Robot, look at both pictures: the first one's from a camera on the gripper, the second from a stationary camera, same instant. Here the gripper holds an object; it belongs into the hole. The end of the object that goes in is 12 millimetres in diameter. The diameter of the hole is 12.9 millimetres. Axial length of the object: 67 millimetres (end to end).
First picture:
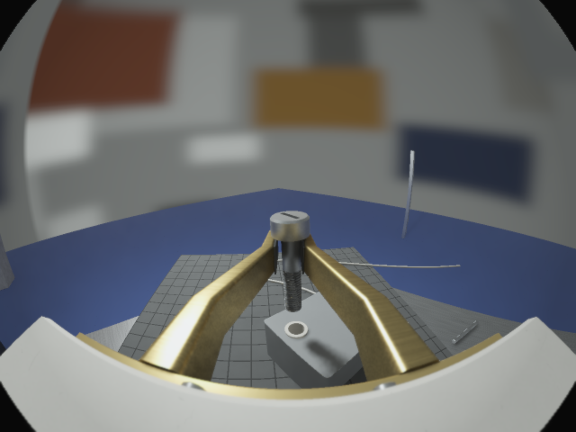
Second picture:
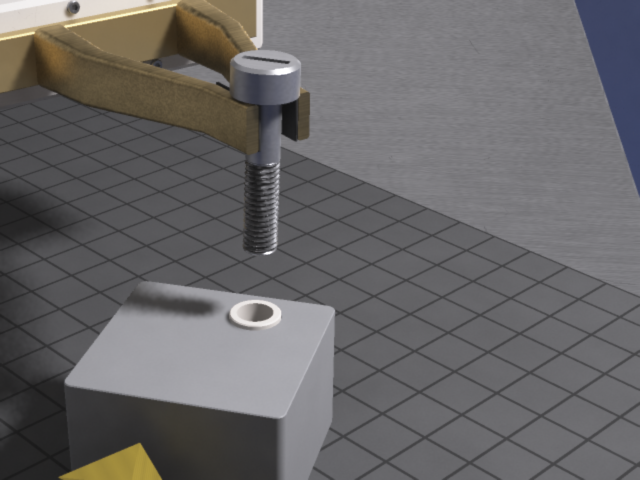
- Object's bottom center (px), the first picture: (293, 307)
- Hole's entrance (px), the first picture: (296, 328)
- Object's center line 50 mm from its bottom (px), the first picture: (290, 243)
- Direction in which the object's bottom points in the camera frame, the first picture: [0.04, 0.96, 0.28]
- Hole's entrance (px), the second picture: (255, 312)
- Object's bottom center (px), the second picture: (259, 248)
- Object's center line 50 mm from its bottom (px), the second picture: (264, 110)
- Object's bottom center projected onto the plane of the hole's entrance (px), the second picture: (260, 309)
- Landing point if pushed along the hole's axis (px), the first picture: (292, 329)

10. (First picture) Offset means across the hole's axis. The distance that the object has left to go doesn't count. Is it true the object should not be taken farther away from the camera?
No

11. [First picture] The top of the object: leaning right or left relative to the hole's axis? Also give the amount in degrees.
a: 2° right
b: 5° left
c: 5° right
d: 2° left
d

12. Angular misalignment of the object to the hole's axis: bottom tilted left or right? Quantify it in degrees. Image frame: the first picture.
Right, 2°

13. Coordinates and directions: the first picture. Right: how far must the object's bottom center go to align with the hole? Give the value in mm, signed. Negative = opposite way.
+2.6

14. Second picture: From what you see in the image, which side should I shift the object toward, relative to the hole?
The left

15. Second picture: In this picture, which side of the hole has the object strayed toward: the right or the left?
It has strayed toward the right.
